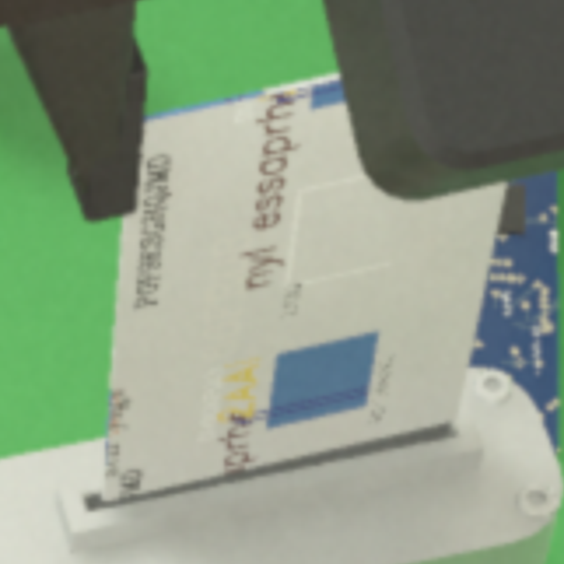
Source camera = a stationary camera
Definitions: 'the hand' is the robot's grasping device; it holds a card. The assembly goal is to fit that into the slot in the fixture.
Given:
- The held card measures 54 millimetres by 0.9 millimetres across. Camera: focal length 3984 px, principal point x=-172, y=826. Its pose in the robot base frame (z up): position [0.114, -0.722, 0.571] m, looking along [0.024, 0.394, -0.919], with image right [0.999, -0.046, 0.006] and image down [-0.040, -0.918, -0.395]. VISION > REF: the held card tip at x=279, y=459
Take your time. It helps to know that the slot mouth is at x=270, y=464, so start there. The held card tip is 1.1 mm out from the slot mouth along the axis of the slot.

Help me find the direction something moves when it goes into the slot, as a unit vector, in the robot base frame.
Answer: [0.02, -0.10, -0.99]
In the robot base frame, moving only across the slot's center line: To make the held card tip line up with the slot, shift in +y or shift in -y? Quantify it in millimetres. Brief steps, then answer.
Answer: Move right ≈ -1.3 mm, along [0.98, -0.21, 0.04]
Move away from the camera ≈ -0.4 mm, along [0.22, 0.97, -0.10]
y: -1.3 × -0.21 + -0.4 × 0.97 = -0.1 mm
Answer: -y, 0.1 mm
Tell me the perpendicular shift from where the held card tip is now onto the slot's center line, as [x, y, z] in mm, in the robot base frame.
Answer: [-1.3, -0.1, 0.0]
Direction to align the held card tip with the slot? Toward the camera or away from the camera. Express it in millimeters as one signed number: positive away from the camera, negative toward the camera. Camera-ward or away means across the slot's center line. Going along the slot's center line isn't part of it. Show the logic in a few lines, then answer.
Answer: Tip at x=279, y=459, slot at x=270, y=464
Gap along the axis ≈ 1.1 mm
Pushed straight in, it lands at x=279, y=463
Its miss has a component of 2.1 px away from the camera
Scale that way ≈ 5.66 px/mm
Offset = 2.1 / 5.66 = 0.4 mm
Answer: -0.4
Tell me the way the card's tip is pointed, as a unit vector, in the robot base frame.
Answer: [0.02, -0.10, -0.99]
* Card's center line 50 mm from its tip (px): x=310, y=249
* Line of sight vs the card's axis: 35 degrees
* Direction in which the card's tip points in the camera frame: [0.02, 0.49, 0.87]
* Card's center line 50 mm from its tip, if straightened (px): x=310, y=249
